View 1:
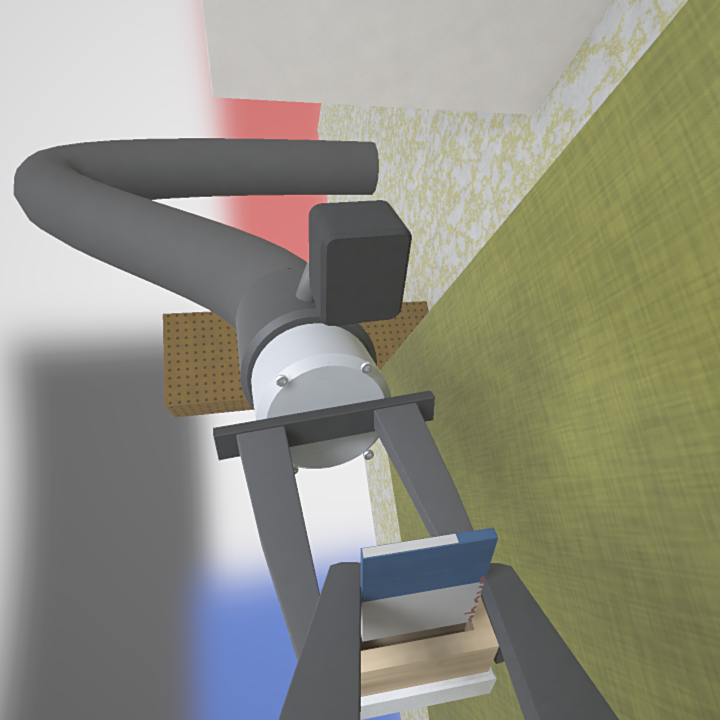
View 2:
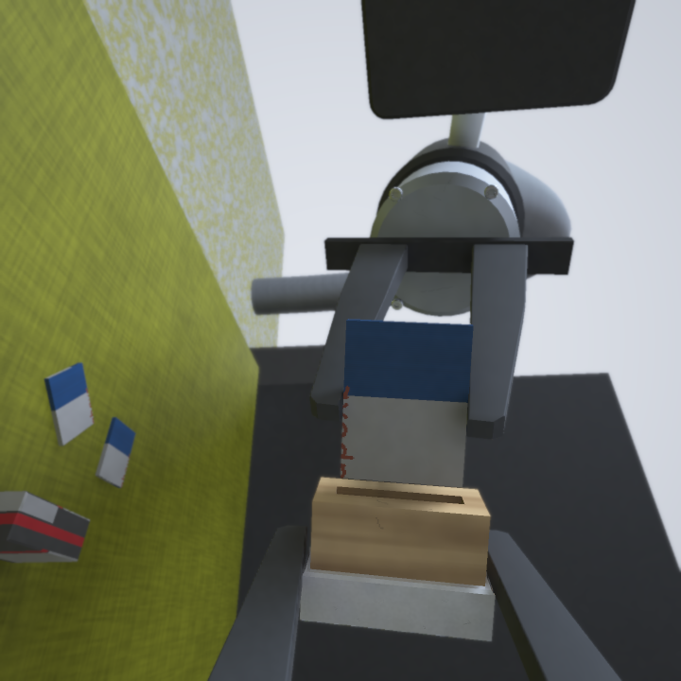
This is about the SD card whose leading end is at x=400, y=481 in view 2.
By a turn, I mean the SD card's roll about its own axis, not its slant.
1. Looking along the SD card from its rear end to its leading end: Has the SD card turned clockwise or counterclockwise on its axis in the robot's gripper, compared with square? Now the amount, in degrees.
10 degrees counterclockwise
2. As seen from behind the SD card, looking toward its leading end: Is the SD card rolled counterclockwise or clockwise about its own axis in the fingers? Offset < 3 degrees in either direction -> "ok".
Counterclockwise
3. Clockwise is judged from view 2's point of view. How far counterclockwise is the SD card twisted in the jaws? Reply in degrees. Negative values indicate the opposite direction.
+10
